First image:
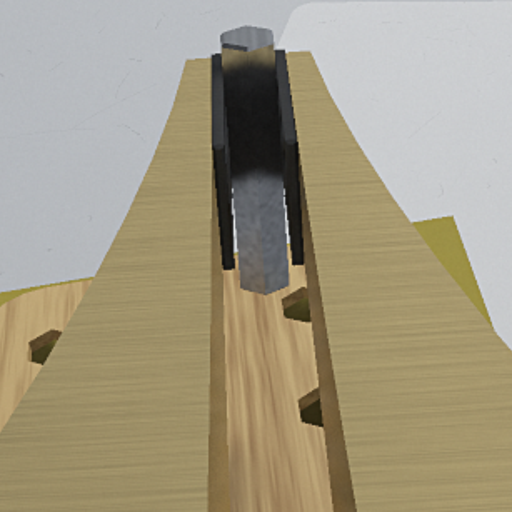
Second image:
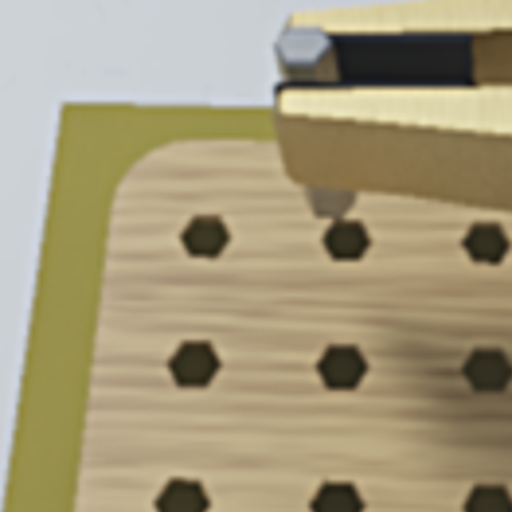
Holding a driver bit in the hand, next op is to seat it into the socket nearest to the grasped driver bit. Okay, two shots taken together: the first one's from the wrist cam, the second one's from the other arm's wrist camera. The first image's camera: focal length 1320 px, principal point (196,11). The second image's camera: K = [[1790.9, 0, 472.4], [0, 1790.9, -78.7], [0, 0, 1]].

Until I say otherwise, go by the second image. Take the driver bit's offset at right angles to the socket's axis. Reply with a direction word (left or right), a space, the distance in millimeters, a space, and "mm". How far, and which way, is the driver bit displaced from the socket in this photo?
left 2.3 mm
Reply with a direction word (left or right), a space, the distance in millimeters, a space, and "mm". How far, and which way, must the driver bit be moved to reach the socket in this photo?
right 2.3 mm
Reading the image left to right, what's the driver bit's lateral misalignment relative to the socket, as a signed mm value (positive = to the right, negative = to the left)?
-2.3 mm
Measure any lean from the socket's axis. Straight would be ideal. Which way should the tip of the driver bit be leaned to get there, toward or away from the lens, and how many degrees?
Away from the lens, 6°
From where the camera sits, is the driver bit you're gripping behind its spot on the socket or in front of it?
In front
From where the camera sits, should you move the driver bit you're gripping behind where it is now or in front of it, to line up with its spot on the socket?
Behind
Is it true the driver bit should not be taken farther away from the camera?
No
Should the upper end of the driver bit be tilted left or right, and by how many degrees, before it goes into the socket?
Right, 6 degrees
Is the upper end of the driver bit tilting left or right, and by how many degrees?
Left, 6 degrees
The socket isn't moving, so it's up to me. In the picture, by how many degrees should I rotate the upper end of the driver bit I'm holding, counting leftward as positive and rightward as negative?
-6°
